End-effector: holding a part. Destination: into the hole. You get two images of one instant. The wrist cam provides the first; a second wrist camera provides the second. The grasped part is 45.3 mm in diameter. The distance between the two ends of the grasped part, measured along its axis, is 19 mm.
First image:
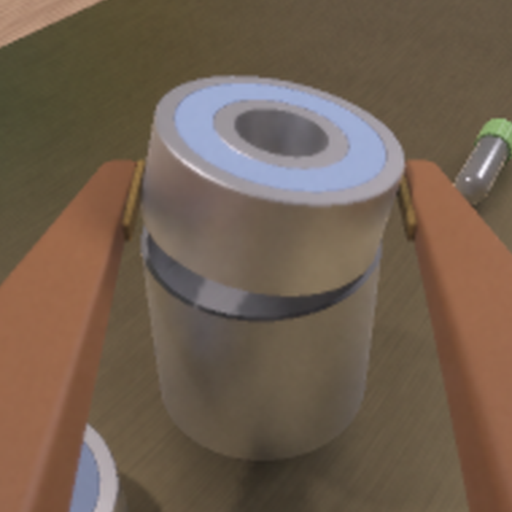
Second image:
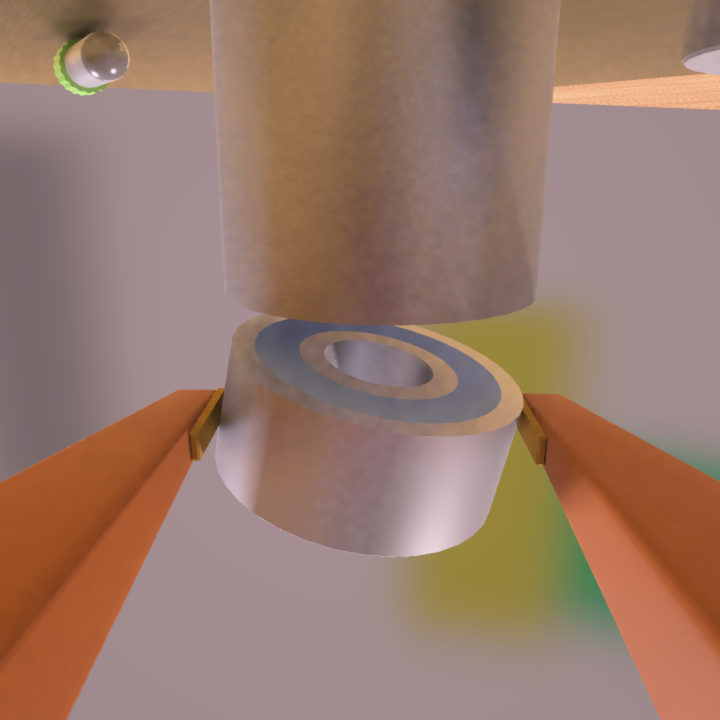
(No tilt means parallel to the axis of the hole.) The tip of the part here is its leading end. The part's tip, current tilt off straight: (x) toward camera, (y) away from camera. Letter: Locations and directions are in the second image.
x
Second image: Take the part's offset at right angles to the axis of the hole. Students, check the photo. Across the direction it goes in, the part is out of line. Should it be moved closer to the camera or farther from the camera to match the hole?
Farther
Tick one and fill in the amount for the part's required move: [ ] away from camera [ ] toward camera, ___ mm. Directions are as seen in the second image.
Away from camera, 6 mm
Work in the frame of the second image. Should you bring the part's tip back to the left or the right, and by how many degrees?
The left, 11°
